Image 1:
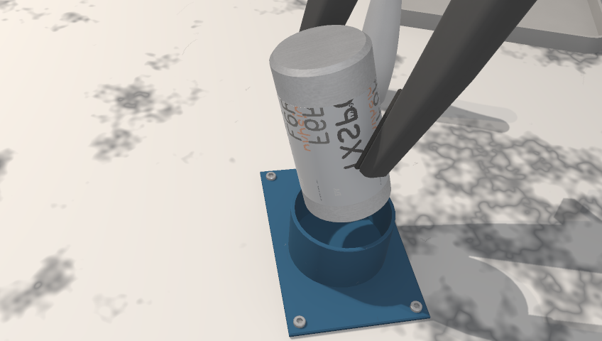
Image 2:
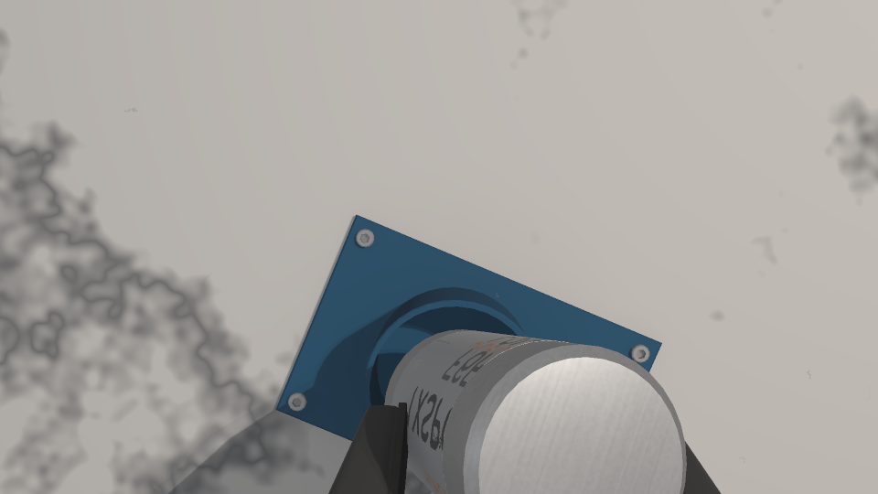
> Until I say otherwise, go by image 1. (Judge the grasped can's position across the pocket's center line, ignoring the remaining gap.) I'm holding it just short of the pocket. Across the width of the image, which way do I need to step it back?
To the left.
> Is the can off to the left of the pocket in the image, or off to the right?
It's off to the right.
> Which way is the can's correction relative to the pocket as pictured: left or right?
Left
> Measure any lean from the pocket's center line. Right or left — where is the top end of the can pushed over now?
It is pushed over to the left.
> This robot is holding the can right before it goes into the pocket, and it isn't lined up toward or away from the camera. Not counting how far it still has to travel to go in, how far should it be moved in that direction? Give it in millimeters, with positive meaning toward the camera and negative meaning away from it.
+2.5 mm
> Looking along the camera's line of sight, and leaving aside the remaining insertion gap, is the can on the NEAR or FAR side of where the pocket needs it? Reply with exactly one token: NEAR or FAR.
FAR
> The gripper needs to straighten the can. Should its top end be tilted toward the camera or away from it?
toward
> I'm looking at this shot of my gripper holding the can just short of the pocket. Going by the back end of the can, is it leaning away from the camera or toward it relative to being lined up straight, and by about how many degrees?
Away from the camera, 5°
